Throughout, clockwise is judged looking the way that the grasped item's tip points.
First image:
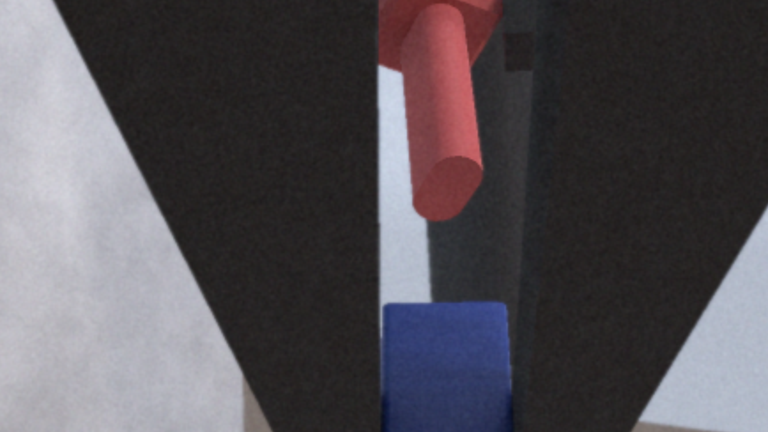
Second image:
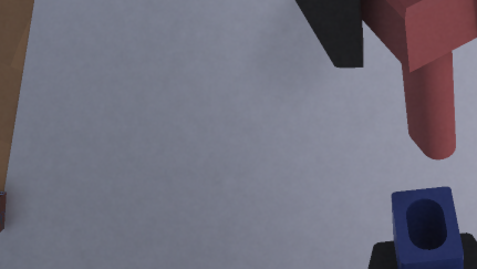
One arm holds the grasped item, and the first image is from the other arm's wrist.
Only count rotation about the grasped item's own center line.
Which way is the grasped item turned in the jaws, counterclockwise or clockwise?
counterclockwise
